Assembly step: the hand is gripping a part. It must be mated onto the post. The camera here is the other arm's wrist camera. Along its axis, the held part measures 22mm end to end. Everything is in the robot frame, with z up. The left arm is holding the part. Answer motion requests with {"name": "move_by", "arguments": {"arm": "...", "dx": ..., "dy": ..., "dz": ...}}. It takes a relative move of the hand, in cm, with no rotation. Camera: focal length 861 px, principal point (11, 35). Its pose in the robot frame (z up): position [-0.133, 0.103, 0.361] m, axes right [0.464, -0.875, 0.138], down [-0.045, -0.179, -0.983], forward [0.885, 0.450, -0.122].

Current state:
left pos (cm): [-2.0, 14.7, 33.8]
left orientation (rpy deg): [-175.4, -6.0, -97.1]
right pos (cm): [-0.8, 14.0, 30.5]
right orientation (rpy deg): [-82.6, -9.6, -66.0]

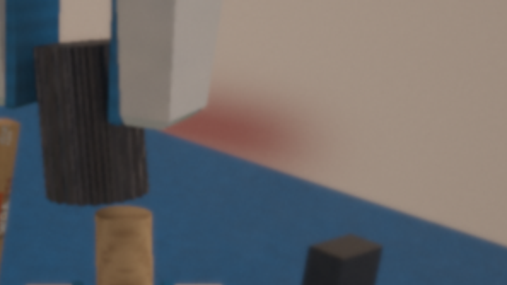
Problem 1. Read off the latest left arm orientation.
[-175.4, -6.0, -97.1]
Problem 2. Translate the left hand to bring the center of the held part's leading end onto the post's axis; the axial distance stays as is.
{"name": "move_by", "arguments": {"arm": "left", "dx": 0.3, "dy": -0.3, "dz": 0.1}}
